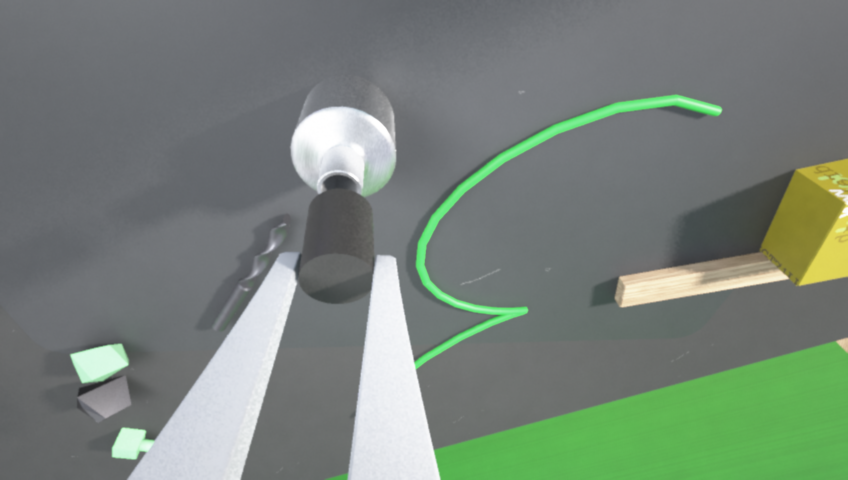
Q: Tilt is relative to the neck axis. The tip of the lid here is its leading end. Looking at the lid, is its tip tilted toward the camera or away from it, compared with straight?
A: toward

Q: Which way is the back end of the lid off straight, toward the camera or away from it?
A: Away from the camera, by 2°.

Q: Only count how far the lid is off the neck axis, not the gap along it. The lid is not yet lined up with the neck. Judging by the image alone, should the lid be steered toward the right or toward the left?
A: Toward the left

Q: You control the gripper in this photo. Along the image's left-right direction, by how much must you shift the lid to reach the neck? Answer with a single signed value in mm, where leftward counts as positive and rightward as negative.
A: +1 mm

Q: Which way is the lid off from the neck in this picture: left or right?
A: right

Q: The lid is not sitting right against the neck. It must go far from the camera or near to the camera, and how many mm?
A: Far from the camera, by 1 mm.

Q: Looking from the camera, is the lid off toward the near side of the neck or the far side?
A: Near side

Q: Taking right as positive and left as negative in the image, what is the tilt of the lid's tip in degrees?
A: -2°
